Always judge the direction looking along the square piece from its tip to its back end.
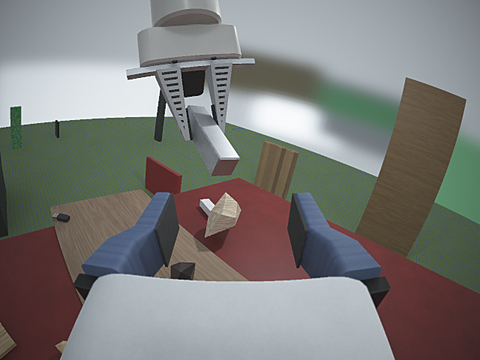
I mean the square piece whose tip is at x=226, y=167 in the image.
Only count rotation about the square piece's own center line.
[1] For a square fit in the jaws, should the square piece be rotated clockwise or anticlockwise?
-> Anticlockwise
